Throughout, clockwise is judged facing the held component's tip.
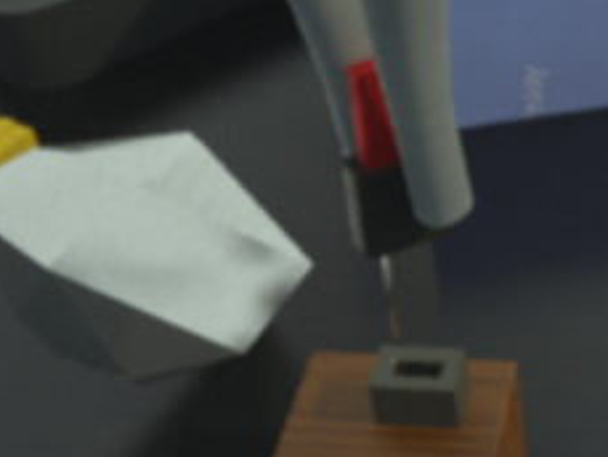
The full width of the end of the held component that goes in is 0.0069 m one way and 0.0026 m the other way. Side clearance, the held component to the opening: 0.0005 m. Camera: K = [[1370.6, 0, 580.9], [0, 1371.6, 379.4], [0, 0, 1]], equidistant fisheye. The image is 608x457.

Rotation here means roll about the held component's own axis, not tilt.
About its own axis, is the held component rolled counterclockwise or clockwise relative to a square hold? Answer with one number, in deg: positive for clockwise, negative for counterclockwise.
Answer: -11.1
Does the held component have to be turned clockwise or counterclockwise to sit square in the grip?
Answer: clockwise
